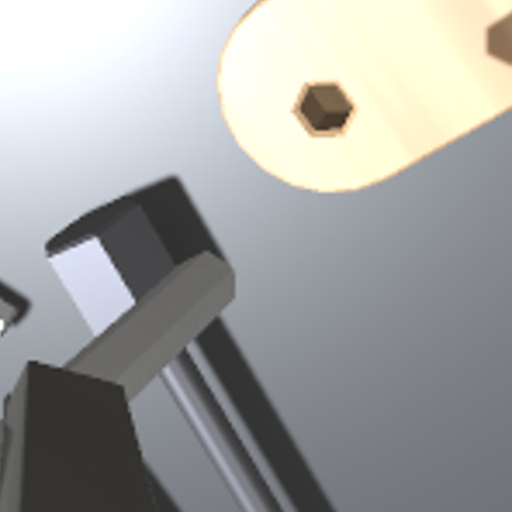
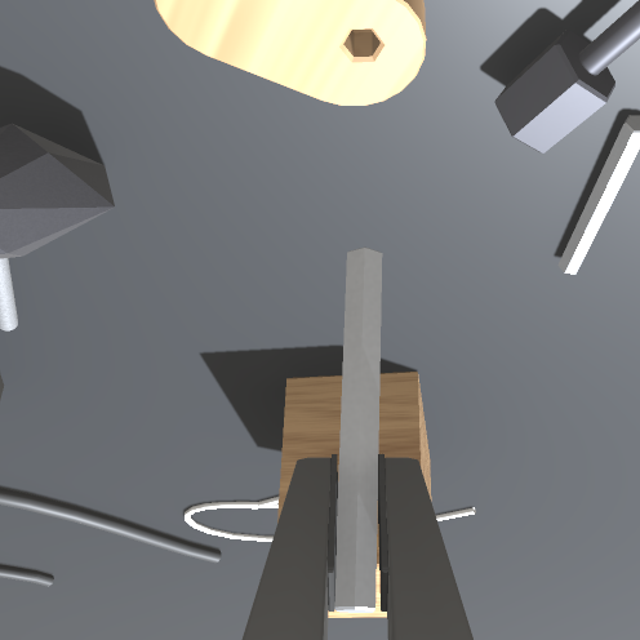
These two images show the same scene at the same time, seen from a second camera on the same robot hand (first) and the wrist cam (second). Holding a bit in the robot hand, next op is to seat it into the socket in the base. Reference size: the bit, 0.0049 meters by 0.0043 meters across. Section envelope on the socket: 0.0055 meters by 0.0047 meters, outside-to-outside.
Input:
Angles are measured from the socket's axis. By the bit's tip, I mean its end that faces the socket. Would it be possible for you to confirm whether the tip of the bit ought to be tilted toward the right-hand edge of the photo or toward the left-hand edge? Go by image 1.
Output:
It ought to be tilted toward the left-hand edge.

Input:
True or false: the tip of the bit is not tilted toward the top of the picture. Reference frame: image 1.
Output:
True

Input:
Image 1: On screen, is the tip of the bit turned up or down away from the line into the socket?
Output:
down
